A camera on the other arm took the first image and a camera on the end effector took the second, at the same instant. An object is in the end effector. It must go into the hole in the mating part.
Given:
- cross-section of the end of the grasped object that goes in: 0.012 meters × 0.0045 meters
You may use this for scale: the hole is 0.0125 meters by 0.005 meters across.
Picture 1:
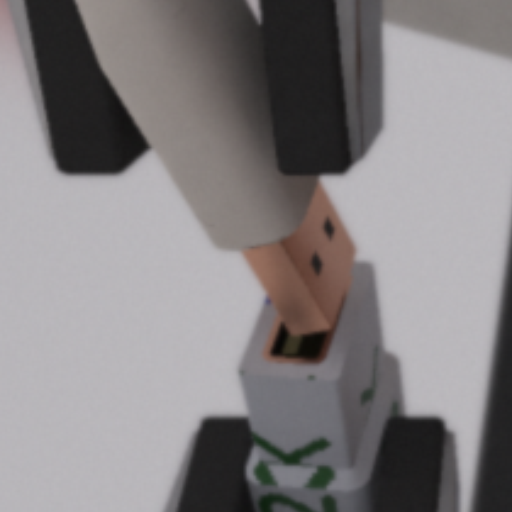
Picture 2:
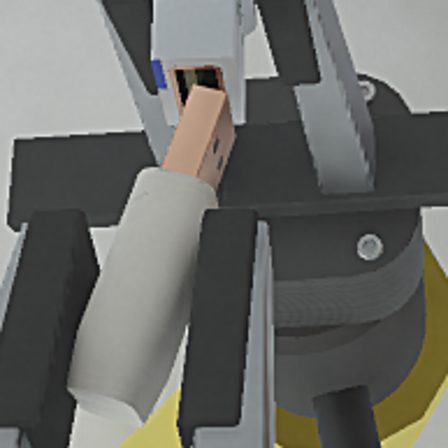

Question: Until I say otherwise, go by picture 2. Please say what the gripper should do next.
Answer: Swing the object's back end 17.4° right and 2.3° toward the camera, pivoting on its tip. Shift the object 1.9 mm left and 0.8 mm away from the camera. Then push it straight in.
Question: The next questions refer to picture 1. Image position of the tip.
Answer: (326, 292)
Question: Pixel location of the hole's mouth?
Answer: (308, 315)
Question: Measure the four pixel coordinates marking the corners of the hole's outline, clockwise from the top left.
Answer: (299, 273), (346, 276), (318, 360), (267, 357)
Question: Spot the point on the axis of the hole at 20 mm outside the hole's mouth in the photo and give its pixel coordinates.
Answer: (280, 152)
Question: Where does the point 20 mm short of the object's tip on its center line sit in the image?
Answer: (234, 131)
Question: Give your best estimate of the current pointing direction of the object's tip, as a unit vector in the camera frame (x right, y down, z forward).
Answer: [0.30, 0.73, 0.62]
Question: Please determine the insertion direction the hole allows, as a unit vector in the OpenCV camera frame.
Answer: [0.00, 0.75, 0.66]
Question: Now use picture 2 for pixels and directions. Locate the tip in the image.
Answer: (215, 110)
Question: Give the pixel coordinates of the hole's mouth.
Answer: (199, 93)
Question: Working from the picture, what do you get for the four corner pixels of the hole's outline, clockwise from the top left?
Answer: (173, 69), (215, 68), (224, 115), (185, 116)
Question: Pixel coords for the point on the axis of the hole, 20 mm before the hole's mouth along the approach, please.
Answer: (196, 243)
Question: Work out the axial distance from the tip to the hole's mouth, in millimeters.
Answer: 2.7
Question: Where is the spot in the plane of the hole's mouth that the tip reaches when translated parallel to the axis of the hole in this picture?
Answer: (215, 90)
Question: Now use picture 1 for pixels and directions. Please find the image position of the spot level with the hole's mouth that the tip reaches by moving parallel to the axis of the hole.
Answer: (329, 312)
